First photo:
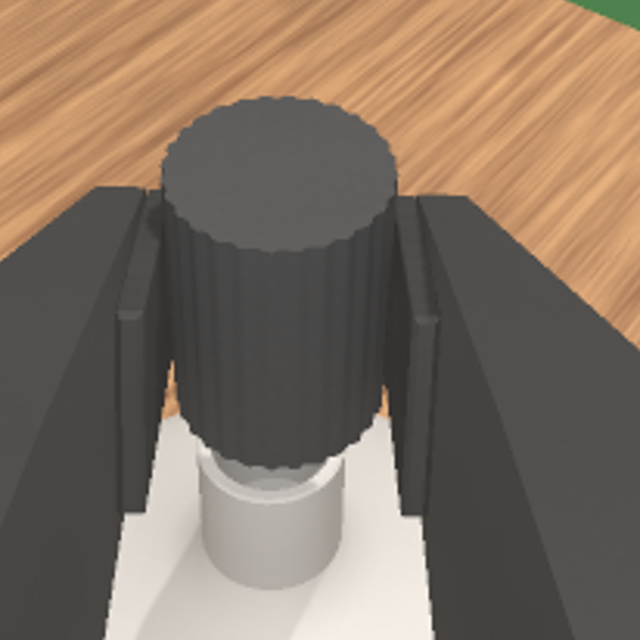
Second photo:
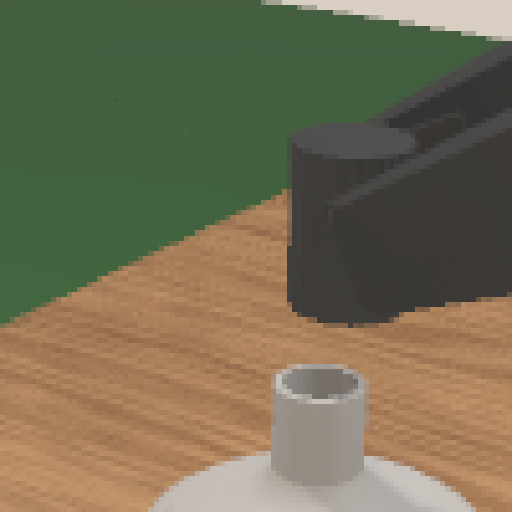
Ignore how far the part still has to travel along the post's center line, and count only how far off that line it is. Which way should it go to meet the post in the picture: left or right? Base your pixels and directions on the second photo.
Left
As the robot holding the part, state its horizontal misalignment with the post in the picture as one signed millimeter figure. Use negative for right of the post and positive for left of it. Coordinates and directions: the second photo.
-4.2 mm
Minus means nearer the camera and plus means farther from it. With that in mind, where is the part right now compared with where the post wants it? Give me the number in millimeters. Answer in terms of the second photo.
+1.4 mm
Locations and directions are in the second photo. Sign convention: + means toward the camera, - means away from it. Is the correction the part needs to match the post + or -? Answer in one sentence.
The correction is +.
